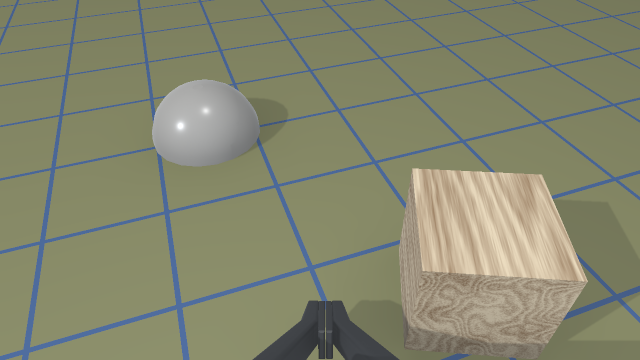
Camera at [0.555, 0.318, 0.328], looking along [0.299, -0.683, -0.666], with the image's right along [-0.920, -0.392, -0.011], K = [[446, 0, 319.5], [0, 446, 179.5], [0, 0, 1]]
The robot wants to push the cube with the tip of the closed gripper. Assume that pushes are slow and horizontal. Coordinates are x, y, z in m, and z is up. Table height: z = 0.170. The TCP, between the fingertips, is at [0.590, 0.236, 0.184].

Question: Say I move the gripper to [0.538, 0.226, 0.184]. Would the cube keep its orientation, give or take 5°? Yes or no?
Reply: No
